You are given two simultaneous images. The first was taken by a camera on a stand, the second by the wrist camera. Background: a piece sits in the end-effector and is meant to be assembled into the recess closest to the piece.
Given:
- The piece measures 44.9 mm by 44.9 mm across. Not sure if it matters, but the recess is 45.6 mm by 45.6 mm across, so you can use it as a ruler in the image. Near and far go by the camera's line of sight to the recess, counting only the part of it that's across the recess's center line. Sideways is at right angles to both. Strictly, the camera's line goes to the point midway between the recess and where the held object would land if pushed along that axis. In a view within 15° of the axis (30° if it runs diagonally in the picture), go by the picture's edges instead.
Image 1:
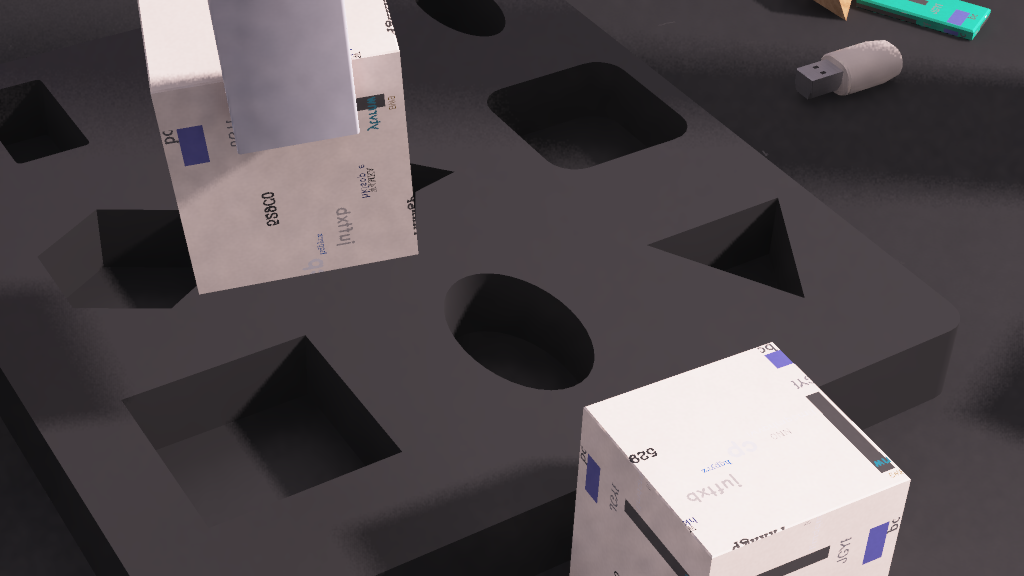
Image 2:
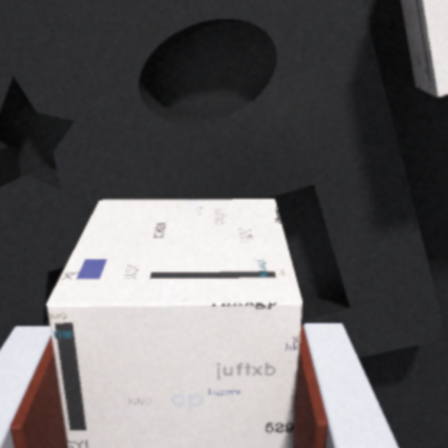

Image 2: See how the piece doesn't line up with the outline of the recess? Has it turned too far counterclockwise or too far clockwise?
clockwise

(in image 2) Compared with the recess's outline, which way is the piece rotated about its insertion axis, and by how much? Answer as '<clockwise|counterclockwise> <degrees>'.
clockwise 19

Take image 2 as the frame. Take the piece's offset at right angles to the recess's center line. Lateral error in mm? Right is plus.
-20 mm

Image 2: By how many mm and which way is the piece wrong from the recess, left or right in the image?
20 mm left

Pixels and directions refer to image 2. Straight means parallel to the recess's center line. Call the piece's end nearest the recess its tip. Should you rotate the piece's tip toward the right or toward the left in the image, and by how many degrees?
Toward the right, 13°

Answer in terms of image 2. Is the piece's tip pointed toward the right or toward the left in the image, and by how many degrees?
Toward the left, 13°

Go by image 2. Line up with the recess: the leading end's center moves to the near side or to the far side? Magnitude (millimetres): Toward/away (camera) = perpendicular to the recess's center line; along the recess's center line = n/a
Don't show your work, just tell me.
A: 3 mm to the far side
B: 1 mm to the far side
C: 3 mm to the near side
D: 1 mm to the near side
A

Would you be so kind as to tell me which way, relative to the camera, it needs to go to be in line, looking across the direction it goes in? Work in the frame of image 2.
Away from the camera
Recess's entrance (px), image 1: (260, 425)
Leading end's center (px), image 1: (293, 195)
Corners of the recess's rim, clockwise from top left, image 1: (121, 399), (305, 335), (402, 451), (208, 528)
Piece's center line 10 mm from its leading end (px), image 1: (288, 162)
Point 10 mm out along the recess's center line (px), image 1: (257, 391)
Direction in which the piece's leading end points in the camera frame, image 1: [0.02, 0.63, 0.77]
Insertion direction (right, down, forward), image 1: [-0.04, 0.79, 0.62]
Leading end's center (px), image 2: (189, 278)
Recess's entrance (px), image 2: (269, 265)
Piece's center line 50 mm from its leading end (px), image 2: (181, 385)
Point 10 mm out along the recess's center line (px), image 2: (265, 274)
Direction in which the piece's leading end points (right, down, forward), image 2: [-0.02, -0.45, 0.89]
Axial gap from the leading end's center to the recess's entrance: 49 mm
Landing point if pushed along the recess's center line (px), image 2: (223, 231)
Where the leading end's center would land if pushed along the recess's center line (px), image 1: (301, 371)
